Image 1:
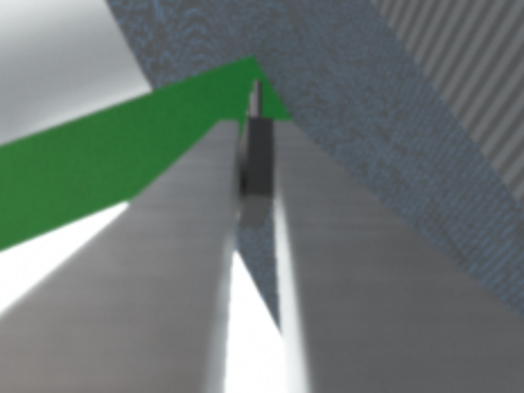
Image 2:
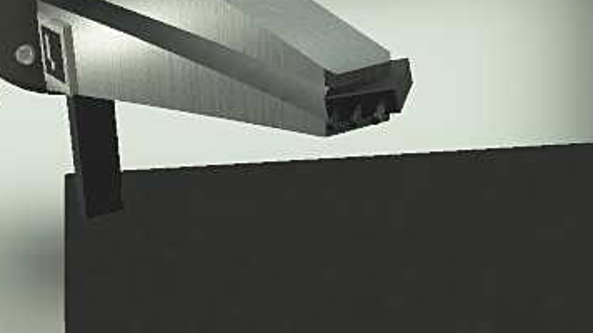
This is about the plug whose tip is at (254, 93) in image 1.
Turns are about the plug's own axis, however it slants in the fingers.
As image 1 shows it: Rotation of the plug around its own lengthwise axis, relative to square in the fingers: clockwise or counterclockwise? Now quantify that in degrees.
10° clockwise
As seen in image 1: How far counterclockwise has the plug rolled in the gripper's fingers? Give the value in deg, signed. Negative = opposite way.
-10
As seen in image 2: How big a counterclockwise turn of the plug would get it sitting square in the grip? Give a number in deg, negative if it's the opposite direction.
-10
